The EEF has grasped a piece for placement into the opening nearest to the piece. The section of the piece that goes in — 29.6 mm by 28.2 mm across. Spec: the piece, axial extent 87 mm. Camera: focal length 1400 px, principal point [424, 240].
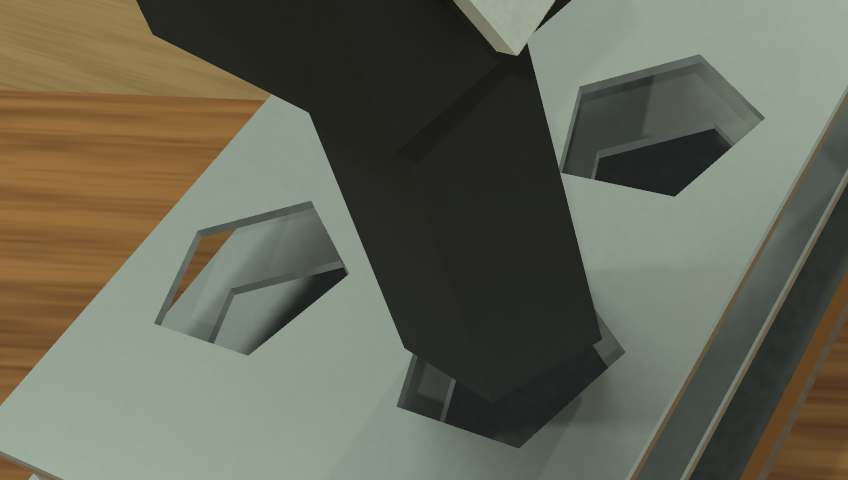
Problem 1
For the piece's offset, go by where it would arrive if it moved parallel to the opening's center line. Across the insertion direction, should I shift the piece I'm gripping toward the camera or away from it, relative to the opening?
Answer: I should shift it toward the camera.
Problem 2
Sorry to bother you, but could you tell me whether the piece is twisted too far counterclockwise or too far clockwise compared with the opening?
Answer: Clockwise
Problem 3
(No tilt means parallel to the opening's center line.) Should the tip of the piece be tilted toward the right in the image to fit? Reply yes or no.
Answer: yes
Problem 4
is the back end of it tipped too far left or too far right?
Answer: right
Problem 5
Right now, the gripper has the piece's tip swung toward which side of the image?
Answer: Left
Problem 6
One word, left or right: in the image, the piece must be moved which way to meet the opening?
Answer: left
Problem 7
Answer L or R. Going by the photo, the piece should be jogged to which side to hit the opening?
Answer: L
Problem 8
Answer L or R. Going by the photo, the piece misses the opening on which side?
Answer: R
